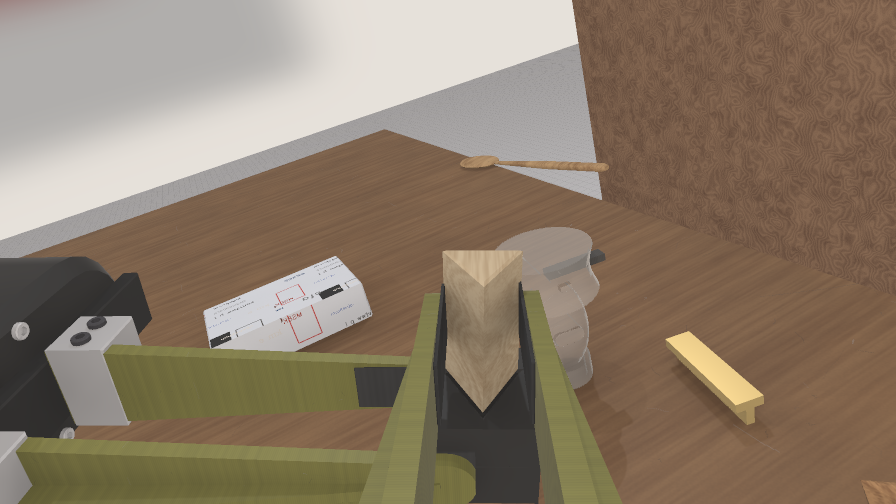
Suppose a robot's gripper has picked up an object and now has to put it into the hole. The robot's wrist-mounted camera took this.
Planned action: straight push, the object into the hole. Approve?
Yes. It's lined up and straight, so guide it straight in.
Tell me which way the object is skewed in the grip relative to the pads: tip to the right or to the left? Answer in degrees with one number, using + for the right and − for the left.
-2
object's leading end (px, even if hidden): (481, 384)
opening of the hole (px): (482, 384)
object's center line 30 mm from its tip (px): (482, 278)
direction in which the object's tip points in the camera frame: [0.02, 0.89, 0.45]
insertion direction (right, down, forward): [0.02, 0.89, 0.45]
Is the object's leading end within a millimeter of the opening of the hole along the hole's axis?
yes
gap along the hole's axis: 0.02 cm
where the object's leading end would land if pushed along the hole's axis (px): (481, 384)
